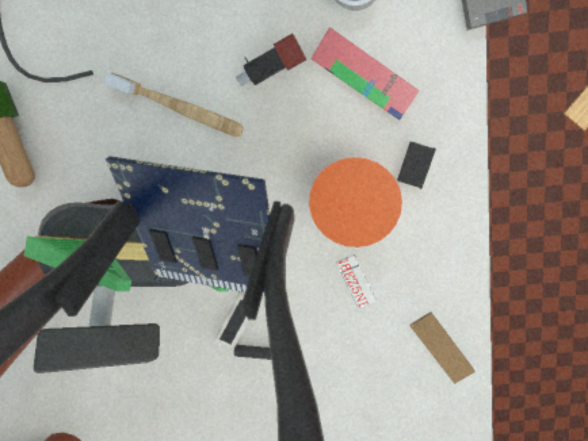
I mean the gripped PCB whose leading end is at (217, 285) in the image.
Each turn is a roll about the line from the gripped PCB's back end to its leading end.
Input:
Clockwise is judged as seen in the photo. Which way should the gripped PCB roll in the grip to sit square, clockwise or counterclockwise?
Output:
Counterclockwise

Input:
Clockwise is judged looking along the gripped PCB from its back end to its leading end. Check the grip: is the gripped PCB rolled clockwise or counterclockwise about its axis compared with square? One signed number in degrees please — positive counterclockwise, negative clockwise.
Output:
-10

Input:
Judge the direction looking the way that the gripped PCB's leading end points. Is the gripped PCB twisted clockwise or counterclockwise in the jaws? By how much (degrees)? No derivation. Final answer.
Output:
10° clockwise

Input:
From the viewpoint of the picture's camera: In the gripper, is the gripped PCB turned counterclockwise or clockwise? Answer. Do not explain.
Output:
Clockwise
